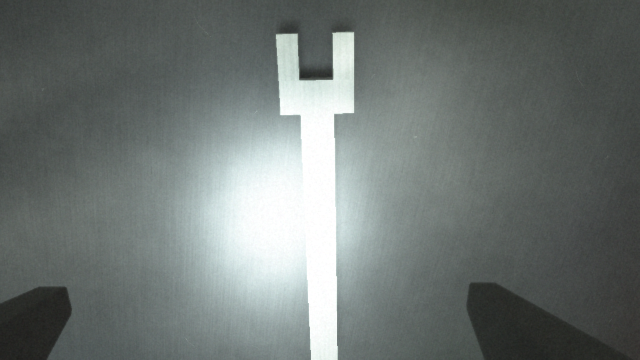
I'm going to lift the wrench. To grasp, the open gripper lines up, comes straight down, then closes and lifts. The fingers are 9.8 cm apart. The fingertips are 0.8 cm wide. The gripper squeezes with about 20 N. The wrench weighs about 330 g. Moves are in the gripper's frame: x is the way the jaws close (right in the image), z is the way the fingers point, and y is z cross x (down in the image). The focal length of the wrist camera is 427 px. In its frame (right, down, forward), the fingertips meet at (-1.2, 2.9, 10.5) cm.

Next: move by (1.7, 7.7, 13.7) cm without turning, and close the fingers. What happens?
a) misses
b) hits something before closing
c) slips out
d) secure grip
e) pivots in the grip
d
